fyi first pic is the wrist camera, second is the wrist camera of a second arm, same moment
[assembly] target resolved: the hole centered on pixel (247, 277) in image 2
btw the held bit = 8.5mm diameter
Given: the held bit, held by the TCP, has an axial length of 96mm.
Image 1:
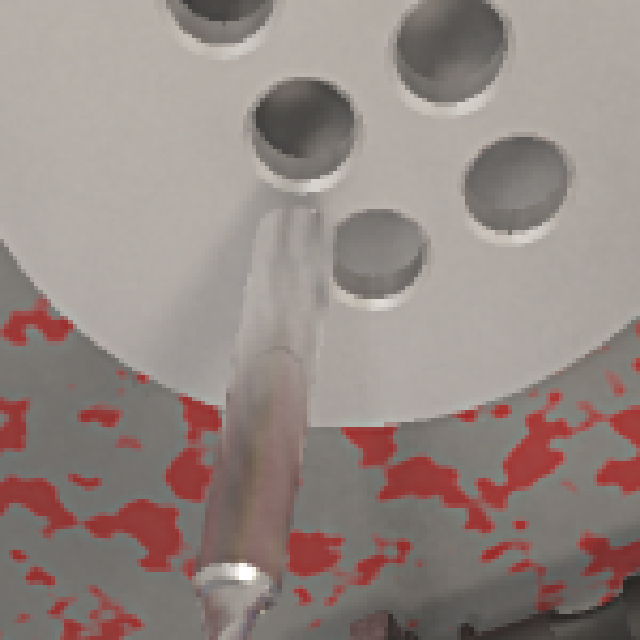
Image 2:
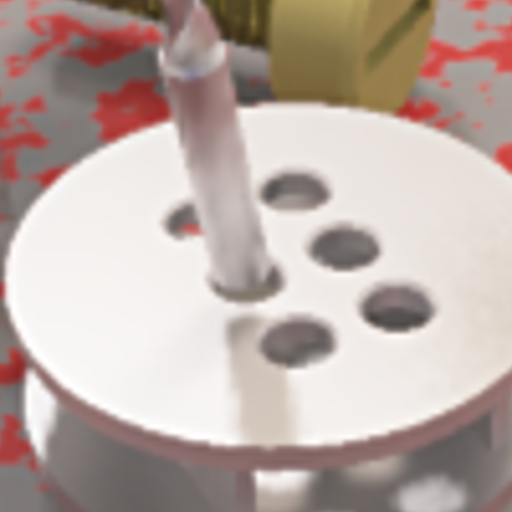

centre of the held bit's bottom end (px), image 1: (298, 231)
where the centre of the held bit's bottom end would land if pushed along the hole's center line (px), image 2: (243, 304)
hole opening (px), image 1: (303, 136)
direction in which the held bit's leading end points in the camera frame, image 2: [0.12, 0.54, 0.83]

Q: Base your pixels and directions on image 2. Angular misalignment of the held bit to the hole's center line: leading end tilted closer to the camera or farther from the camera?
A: farther
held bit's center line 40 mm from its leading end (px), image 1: (239, 569)
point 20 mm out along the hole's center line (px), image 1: (294, 263)
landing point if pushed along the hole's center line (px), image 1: (300, 194)
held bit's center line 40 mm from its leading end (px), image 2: (194, 67)
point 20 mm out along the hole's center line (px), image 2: (241, 164)

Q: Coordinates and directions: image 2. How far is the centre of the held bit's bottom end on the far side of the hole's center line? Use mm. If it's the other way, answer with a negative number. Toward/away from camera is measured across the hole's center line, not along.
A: -6

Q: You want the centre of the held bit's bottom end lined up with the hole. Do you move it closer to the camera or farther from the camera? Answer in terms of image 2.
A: farther
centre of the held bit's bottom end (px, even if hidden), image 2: (241, 271)
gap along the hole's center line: 6 mm

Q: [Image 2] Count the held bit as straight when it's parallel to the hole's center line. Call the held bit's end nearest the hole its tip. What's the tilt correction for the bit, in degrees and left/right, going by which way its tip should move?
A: 7° left

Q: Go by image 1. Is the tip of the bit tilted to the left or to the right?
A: The tip is tilted to the right.
